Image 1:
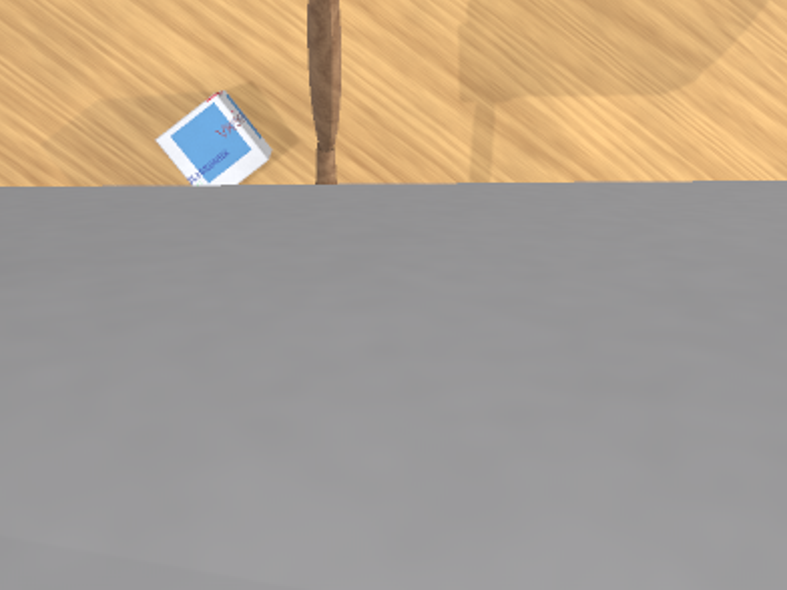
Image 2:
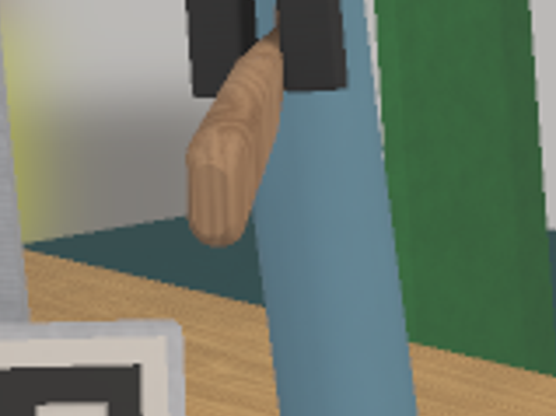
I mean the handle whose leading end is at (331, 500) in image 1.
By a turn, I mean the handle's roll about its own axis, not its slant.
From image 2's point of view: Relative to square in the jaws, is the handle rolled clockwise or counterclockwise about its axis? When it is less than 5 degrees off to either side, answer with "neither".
clockwise
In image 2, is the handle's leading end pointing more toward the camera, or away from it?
toward
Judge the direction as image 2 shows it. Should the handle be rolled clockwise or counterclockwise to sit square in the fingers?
counterclockwise
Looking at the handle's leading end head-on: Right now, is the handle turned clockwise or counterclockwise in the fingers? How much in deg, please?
clockwise, 6 degrees
